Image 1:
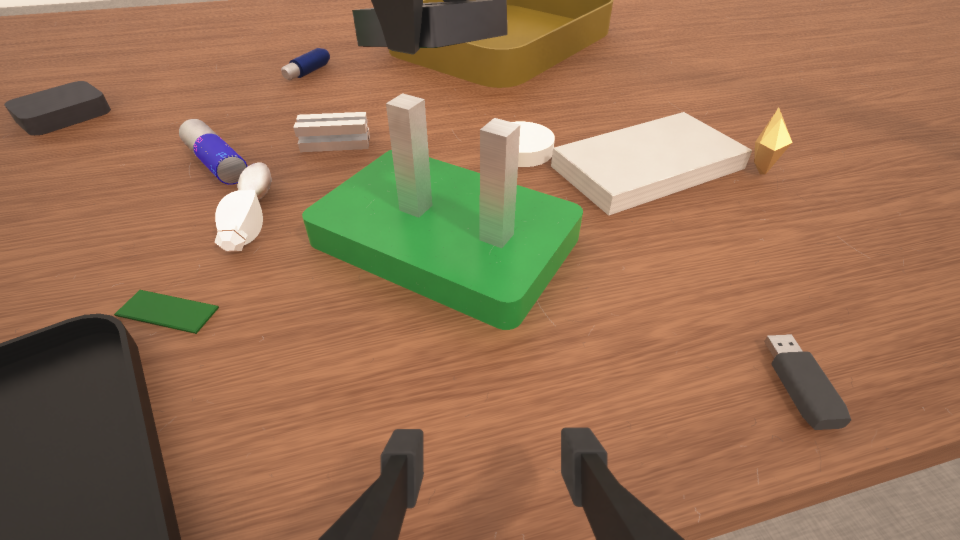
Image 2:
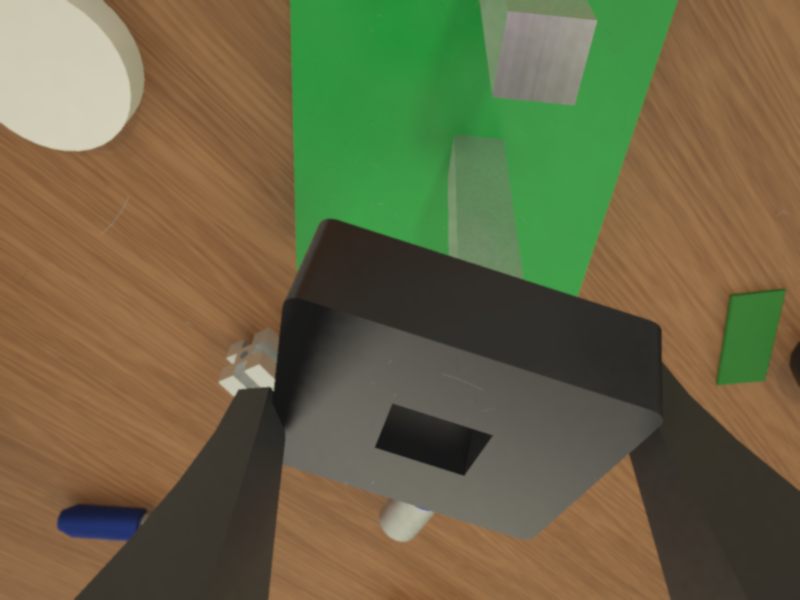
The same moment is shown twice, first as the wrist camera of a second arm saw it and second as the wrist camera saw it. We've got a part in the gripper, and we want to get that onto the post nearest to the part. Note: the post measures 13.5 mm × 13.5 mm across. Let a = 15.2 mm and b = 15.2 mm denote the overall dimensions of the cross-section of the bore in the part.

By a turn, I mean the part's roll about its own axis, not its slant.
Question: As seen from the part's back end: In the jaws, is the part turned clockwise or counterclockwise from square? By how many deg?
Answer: clockwise, 18°
